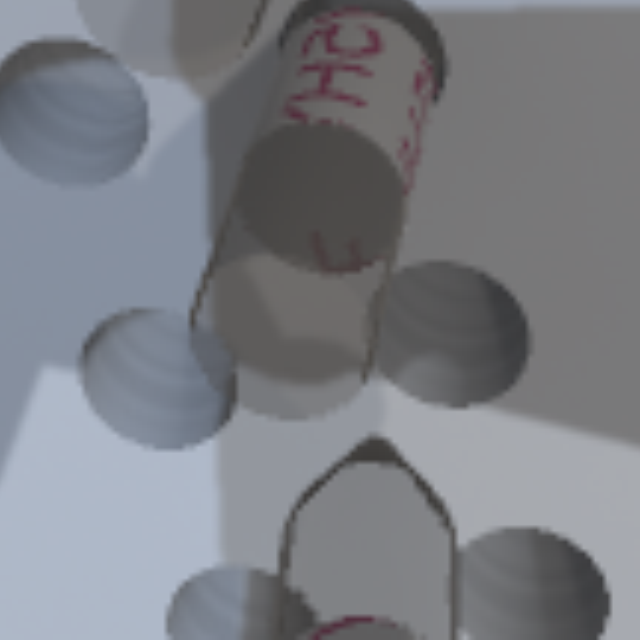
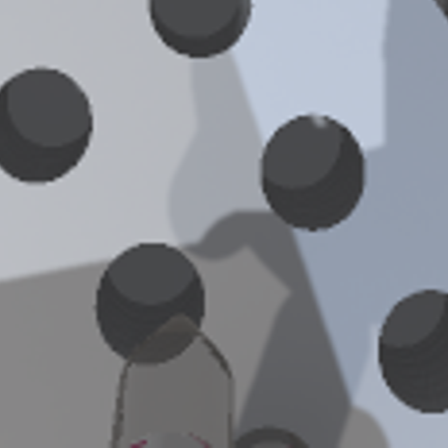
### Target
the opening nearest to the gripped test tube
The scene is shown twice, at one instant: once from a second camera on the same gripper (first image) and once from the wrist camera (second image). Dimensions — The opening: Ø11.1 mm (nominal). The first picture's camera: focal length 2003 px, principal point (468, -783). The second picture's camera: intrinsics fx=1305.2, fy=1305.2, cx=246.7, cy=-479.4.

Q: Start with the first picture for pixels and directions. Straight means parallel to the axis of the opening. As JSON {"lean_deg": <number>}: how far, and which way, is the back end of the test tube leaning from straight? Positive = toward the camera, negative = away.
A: {"lean_deg": 14}

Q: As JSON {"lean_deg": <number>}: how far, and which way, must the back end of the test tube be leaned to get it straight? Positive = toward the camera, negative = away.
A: {"lean_deg": -14}

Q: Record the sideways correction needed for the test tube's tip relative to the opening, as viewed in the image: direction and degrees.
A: Right, 5°

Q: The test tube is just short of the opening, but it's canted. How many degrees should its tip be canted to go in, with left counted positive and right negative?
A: -5°

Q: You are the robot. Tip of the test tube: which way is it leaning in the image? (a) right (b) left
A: b

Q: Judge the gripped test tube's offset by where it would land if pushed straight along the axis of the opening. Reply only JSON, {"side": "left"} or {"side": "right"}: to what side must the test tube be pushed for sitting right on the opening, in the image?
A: {"side": "right"}
